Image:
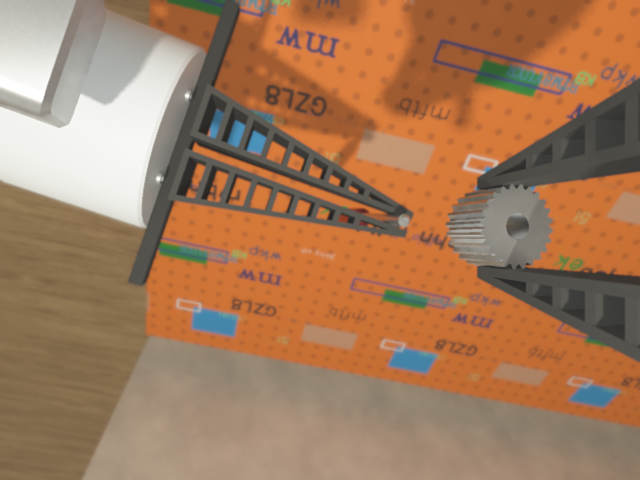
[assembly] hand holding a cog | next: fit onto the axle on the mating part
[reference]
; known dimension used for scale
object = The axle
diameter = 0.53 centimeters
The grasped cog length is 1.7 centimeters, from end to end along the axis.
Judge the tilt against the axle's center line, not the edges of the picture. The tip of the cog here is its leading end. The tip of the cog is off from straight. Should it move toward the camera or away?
away
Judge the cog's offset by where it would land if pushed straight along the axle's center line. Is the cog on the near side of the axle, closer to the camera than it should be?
No
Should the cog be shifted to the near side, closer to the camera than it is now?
Yes
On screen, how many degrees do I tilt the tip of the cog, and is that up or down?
4°, up
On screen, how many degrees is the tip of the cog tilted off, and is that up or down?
4°, down
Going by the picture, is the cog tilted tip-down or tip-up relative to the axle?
tip-down
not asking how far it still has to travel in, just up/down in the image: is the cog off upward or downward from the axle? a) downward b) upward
a
